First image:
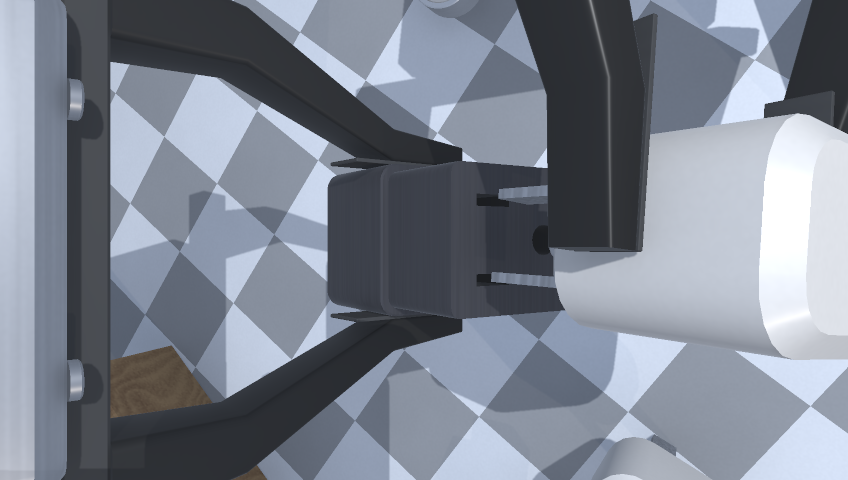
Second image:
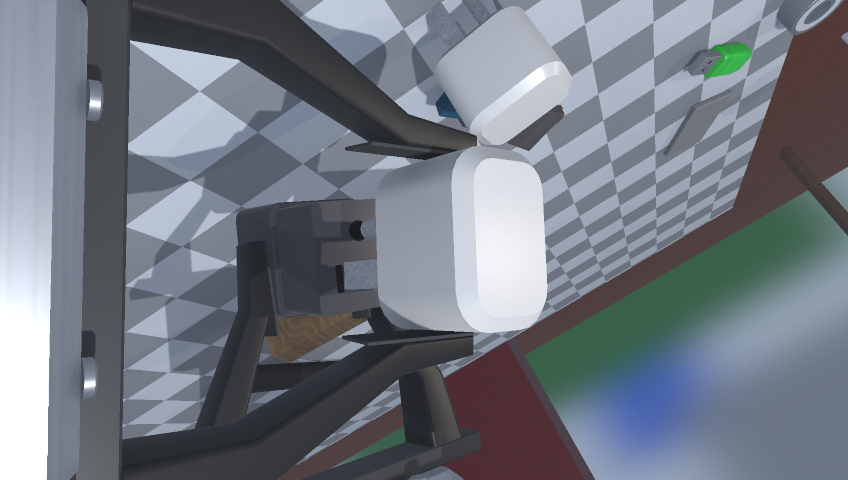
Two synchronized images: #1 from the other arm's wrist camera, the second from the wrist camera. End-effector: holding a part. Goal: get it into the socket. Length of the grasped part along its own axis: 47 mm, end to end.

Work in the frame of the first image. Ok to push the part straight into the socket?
No. Tilt the part's tail end 3° nearer to the camera, pivoting on its leading end. Turn it 6° anticlockwise, as seen from its tail end. Then slide it straight in.
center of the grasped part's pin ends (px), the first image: x=531, y=240
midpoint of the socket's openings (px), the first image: x=517, y=239
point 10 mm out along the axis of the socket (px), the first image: x=561, y=239
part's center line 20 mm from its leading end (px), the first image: x=639, y=242
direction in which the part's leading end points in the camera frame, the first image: [-0.58, -0.01, 0.81]
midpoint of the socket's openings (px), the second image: x=360, y=254
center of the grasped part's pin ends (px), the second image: x=368, y=254
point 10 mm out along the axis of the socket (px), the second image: x=383, y=254
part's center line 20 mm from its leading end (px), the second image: x=419, y=248
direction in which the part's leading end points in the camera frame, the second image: [-0.62, 0.08, 0.78]
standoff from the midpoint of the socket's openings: 3.3 mm
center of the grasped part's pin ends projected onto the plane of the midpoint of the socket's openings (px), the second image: x=361, y=254
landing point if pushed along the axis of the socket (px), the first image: x=517, y=240
